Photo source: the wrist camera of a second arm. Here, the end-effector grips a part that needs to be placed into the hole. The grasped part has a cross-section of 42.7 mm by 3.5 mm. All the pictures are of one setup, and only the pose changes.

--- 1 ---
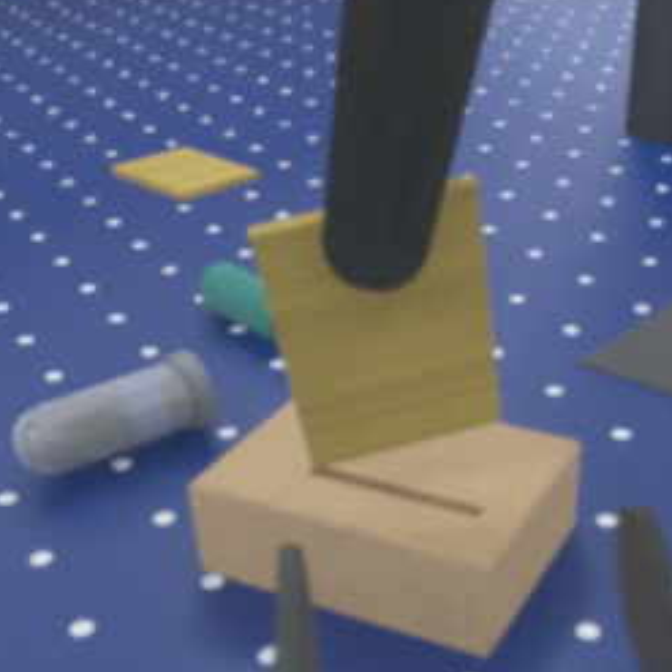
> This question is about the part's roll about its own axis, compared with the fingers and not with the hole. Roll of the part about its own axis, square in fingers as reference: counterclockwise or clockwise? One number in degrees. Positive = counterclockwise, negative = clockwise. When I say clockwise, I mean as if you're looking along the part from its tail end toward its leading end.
9.6
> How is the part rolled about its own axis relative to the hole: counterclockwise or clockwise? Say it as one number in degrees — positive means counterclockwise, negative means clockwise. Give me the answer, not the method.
39.4
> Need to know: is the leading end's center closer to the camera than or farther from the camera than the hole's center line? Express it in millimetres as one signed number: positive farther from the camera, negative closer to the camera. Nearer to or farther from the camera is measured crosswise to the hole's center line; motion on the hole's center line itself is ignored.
-2
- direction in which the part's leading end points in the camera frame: [0.11, 0.68, 0.72]

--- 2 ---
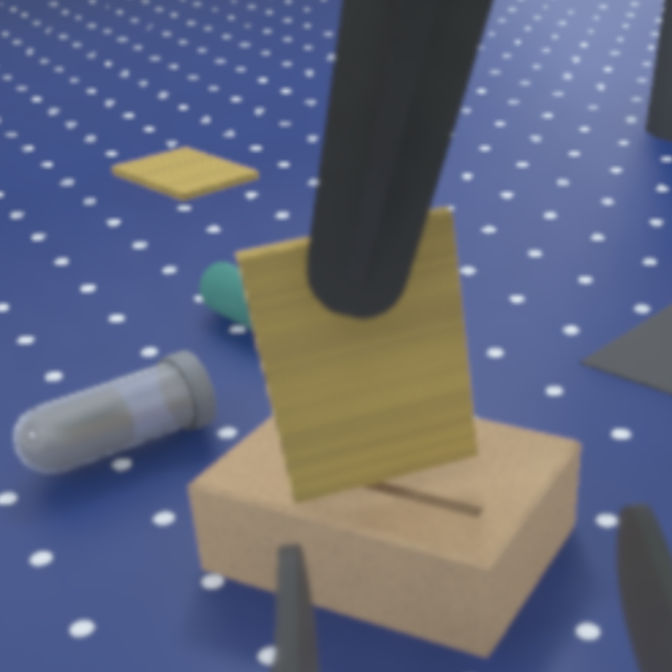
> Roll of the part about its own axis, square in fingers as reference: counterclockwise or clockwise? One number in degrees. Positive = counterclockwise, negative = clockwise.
16.3
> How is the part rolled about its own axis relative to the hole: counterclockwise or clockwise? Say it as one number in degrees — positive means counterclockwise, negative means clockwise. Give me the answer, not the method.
42.9
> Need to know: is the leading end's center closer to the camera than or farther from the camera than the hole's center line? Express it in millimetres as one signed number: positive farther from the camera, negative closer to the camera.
-1
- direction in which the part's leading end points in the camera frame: [0.11, 0.79, 0.61]

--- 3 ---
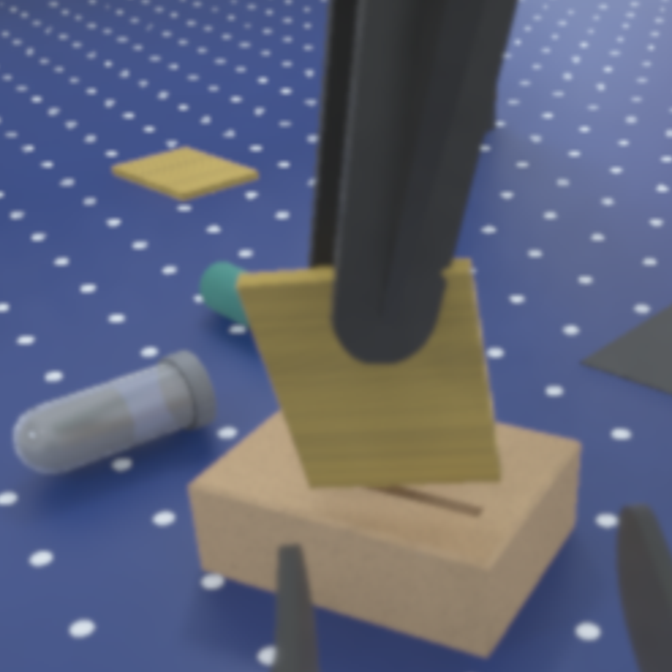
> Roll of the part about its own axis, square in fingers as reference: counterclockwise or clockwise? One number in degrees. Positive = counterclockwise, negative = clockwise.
-27.3
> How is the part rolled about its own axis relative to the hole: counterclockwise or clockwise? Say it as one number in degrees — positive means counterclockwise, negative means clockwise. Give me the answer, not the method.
19.9
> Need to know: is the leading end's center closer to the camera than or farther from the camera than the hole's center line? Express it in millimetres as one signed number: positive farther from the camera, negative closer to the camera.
-6
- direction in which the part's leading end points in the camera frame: [0.14, 0.60, 0.78]

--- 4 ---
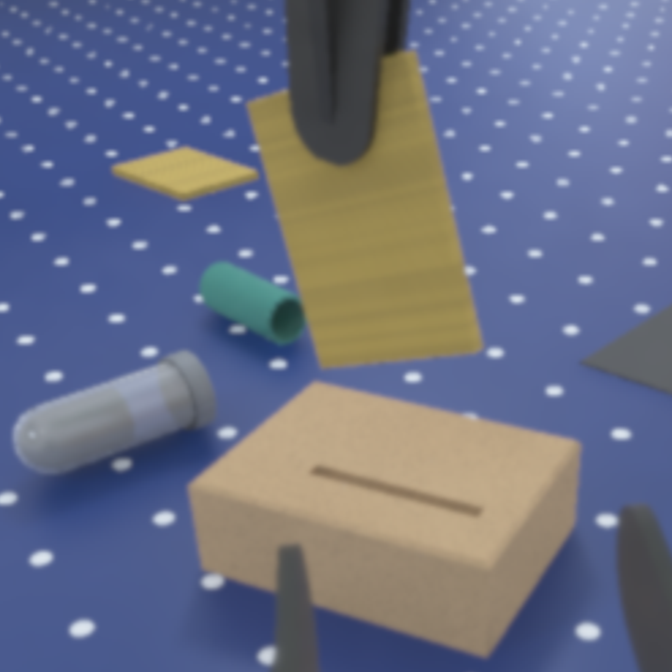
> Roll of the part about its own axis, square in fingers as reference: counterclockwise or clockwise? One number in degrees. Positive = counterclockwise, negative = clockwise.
1.1
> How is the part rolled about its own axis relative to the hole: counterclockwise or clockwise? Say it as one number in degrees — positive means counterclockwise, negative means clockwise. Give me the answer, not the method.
-8.2
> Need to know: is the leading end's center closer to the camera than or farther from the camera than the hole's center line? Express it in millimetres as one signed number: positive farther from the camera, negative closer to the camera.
4
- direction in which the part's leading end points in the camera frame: [0.23, 0.91, 0.35]

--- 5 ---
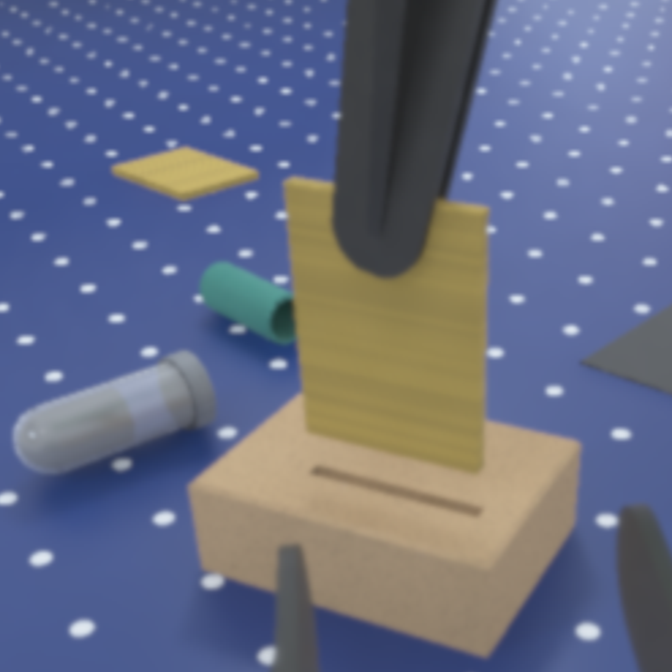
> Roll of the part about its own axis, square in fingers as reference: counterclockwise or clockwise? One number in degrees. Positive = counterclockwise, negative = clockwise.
0.0
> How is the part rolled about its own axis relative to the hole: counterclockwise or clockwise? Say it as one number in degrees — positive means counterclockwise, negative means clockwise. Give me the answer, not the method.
0.0
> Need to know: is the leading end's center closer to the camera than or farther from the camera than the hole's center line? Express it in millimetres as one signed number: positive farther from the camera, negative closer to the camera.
0
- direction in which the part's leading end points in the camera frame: [0.00, 0.81, 0.59]

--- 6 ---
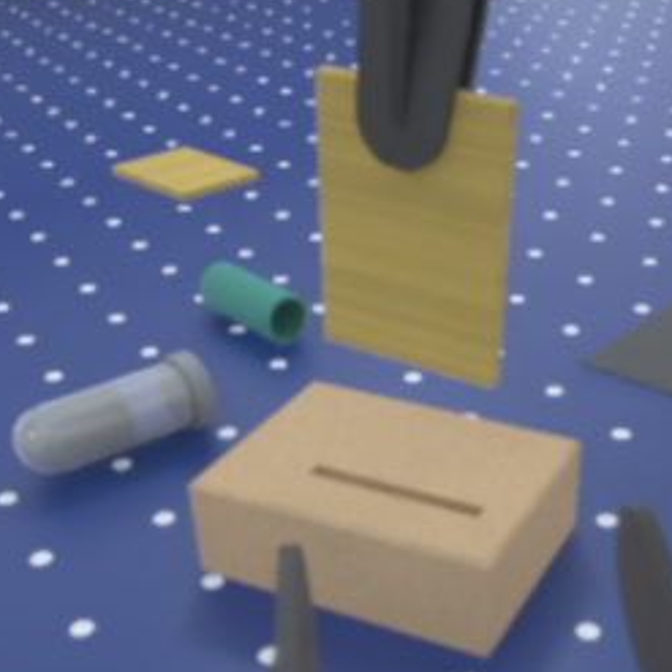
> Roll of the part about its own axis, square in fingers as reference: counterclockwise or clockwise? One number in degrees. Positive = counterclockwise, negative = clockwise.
0.0
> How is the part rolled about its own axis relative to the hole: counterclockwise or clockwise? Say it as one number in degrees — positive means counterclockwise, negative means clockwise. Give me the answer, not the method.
-5.3
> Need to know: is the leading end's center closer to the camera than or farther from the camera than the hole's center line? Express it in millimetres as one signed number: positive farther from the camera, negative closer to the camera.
8
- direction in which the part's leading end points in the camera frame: [-0.03, 0.81, 0.59]

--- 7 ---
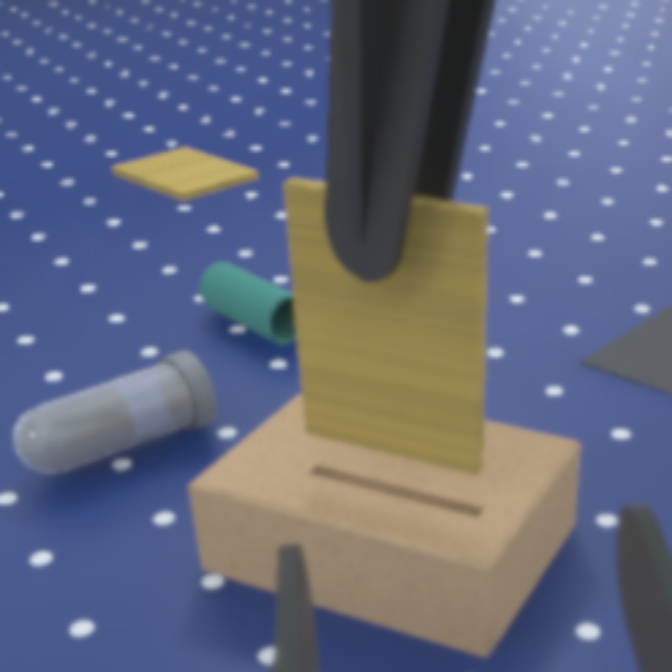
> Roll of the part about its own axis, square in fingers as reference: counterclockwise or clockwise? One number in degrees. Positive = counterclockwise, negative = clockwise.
17.6
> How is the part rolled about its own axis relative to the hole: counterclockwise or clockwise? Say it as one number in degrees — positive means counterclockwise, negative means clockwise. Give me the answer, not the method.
0.0
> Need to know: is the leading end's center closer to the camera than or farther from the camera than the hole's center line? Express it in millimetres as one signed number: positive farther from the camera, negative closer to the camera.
0
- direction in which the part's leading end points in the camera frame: [0.00, 0.81, 0.59]

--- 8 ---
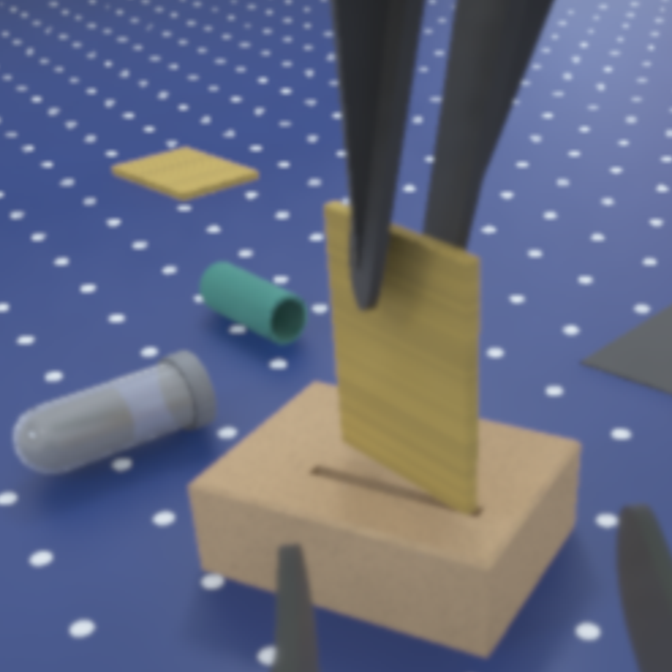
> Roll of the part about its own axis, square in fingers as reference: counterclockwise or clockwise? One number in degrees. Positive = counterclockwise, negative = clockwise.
26.8
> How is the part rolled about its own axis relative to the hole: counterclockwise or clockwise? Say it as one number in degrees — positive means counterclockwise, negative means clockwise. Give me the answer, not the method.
-21.7
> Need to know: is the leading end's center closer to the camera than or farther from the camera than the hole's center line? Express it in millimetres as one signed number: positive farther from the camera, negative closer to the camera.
1
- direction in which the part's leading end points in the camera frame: [0.01, 0.80, 0.60]
